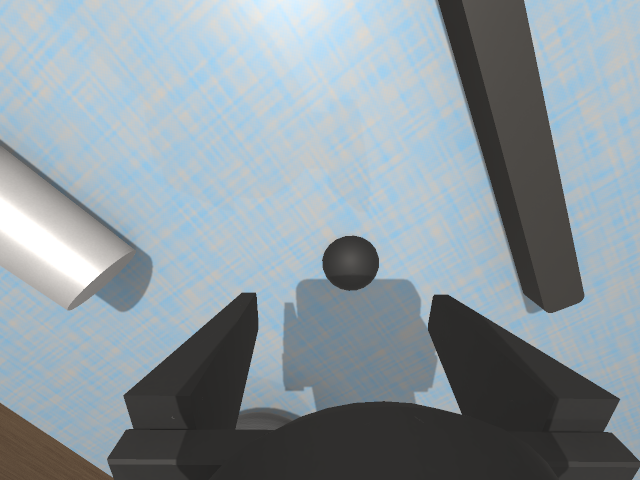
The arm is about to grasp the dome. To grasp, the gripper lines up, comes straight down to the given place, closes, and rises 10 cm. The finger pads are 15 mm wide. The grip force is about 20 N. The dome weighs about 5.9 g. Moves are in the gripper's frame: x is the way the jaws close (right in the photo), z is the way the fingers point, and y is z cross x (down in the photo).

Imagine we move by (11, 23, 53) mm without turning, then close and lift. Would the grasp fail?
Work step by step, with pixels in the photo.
Open fingertips: (298, 290) and (409, 291)
Their height above the table: 12 mm
Way in: clear.
The fingers overlap it by 4 mm from their tips.
They meet a corner or a slope.
That's too steep for friction to hold.
Answer: Yes
